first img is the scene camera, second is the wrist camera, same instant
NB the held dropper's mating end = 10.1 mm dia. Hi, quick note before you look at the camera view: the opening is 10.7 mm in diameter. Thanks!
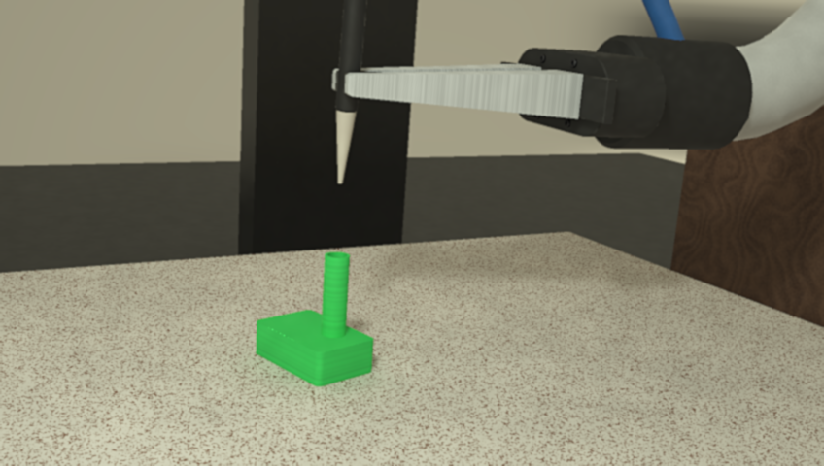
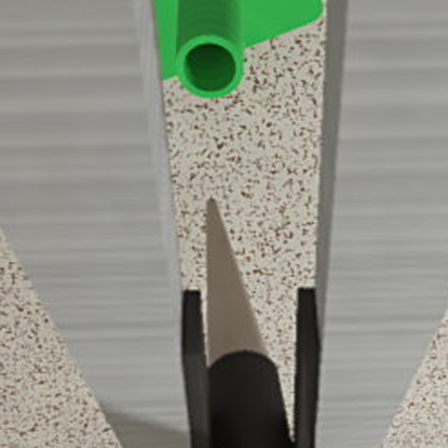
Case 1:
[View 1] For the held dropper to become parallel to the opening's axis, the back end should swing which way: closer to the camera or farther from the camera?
Farther
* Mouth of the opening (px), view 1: [337, 255]
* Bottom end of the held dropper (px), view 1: [340, 182]
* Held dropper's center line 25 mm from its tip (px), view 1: [344, 137]
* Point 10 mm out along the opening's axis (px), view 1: [338, 237]
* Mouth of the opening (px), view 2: [209, 68]
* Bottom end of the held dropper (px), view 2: [211, 203]
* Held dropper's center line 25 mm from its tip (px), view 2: [228, 304]
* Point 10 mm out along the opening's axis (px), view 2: [209, 97]
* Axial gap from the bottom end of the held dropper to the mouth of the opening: 40.2 mm
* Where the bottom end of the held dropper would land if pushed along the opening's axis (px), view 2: [211, 70]
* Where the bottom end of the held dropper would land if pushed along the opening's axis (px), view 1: [336, 255]
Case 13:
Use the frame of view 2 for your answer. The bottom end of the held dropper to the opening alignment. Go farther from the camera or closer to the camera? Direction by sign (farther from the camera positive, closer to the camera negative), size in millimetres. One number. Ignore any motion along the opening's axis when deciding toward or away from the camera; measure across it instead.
-0.5
